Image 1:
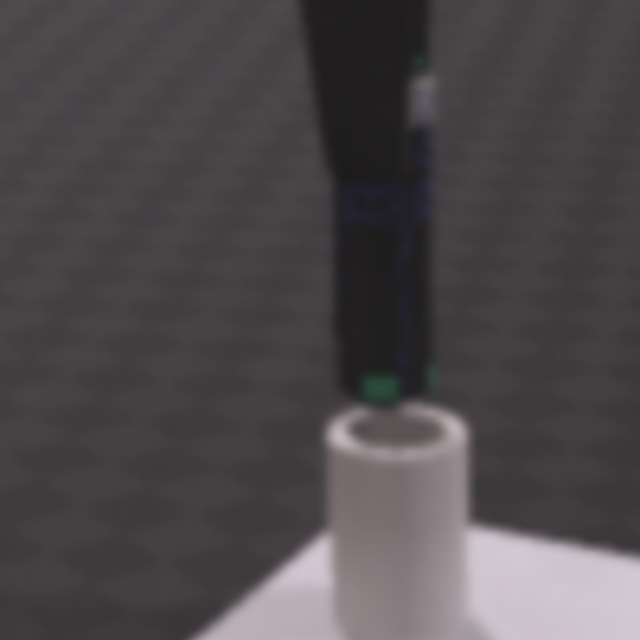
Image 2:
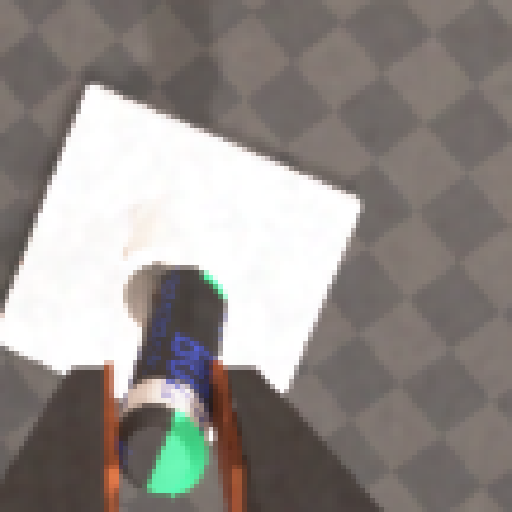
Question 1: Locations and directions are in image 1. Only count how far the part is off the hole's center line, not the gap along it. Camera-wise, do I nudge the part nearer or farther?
nearer

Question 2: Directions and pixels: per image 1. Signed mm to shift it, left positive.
-1.2 mm
